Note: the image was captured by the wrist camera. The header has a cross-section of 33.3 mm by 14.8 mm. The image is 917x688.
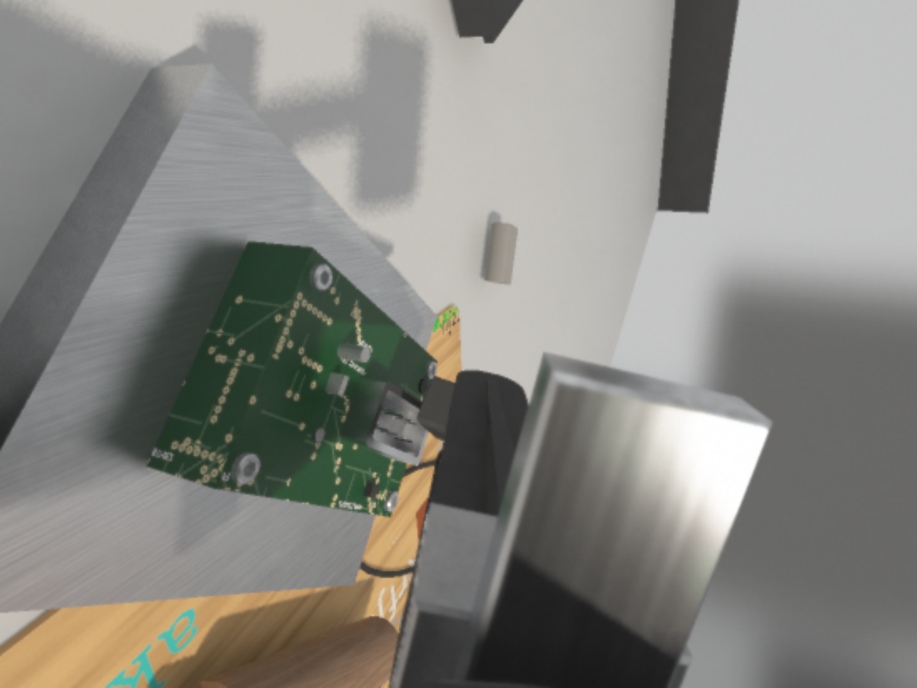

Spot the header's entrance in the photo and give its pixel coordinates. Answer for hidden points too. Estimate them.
(404, 426)

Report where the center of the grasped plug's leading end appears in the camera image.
(434, 408)

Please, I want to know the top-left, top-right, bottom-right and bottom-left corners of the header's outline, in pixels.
(388, 389), (430, 416), (417, 458), (372, 438)

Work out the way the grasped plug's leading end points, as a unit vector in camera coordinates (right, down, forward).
[-0.93, -0.30, 0.22]

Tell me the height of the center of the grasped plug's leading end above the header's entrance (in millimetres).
6.3

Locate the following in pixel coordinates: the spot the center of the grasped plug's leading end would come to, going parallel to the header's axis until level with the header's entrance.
(417, 405)

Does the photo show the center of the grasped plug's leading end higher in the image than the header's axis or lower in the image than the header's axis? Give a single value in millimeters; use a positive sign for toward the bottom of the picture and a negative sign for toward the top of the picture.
-7.5

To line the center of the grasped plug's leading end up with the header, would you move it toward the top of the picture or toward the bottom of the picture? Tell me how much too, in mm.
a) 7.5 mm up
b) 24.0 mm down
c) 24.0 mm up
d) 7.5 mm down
d

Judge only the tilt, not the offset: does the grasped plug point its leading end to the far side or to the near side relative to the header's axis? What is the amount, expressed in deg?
10° to the near side

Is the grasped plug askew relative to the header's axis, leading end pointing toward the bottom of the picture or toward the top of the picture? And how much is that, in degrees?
7° up

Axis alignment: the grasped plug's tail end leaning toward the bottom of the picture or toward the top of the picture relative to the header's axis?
Down

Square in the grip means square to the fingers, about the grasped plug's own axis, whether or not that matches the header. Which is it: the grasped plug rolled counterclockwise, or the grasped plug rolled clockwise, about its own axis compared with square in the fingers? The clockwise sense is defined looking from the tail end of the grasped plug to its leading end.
Clockwise

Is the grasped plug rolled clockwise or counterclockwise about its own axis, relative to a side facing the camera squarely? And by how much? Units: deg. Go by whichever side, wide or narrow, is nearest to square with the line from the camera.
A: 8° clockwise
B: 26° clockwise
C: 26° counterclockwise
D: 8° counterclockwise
A

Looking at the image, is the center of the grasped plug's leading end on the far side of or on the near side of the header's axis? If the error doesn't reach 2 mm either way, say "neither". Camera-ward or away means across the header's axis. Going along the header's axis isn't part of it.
Far side
